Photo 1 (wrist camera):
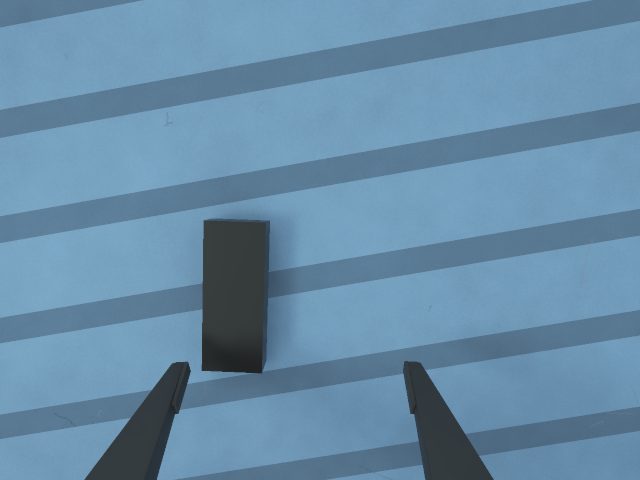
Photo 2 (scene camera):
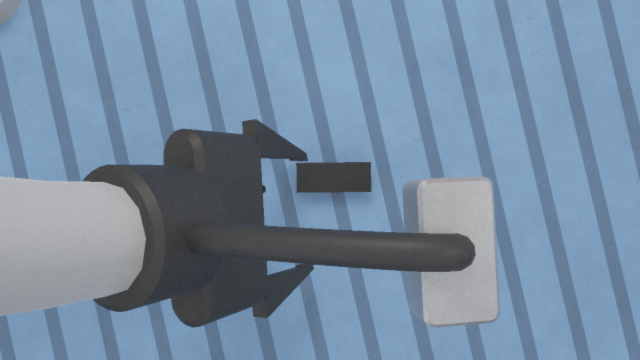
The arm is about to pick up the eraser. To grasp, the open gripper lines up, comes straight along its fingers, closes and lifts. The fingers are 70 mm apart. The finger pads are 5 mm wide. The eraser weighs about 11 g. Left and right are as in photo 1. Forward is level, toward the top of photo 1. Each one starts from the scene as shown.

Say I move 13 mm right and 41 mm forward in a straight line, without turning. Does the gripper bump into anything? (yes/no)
no

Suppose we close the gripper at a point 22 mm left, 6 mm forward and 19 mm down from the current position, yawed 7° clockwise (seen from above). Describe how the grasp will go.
It's held firmly, and lifts cleanly.

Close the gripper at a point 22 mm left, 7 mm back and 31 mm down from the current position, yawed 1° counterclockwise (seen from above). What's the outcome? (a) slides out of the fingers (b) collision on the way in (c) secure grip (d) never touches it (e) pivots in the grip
b

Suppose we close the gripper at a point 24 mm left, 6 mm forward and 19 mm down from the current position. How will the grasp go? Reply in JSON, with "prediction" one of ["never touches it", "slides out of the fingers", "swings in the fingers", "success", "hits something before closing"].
{"prediction": "success"}

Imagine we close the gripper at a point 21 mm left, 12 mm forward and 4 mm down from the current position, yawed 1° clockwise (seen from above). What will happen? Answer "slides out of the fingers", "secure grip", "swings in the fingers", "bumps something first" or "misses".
misses

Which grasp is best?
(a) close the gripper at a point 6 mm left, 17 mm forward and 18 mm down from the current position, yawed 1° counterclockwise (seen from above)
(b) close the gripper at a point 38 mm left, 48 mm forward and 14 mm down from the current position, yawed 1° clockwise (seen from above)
(a)
